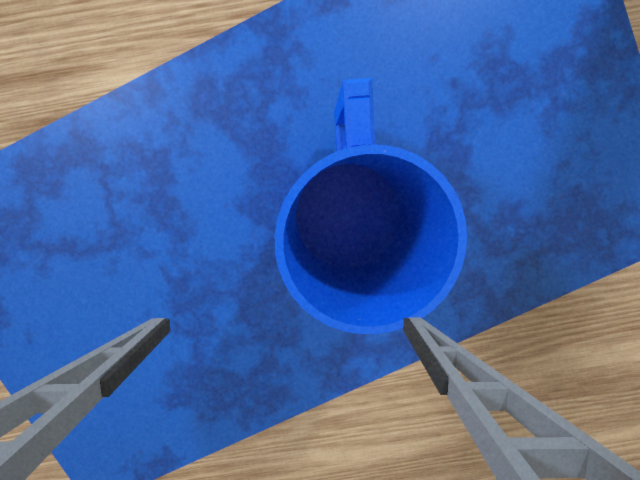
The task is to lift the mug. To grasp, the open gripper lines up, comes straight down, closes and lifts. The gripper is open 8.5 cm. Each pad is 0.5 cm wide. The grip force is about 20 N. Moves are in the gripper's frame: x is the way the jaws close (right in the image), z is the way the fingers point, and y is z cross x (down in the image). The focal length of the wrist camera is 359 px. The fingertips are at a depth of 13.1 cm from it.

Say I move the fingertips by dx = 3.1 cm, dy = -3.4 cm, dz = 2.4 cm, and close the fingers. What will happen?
It's held firmly, and lifts cleanly.

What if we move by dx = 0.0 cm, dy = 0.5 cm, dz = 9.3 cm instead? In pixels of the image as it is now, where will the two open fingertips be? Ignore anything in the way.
(230, 272) and (366, 272)

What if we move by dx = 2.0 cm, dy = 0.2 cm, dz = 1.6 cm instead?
(234, 314) and (441, 314)

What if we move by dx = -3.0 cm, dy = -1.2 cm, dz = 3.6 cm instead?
(133, 267) and (319, 267)
